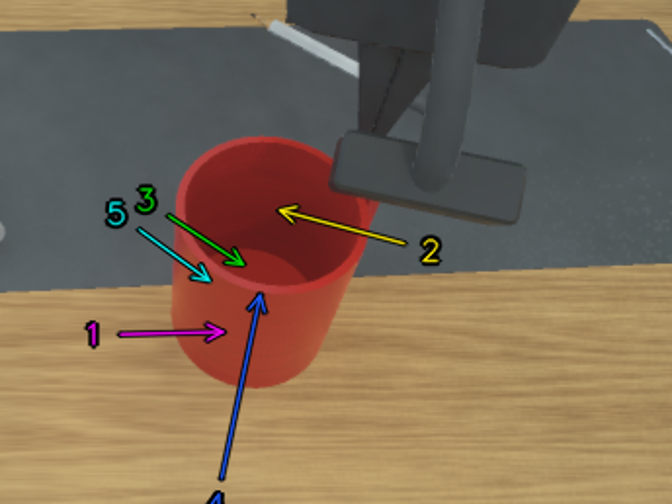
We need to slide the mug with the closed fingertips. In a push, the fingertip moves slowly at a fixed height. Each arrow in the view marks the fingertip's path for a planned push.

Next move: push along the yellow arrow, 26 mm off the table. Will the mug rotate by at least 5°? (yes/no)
yes
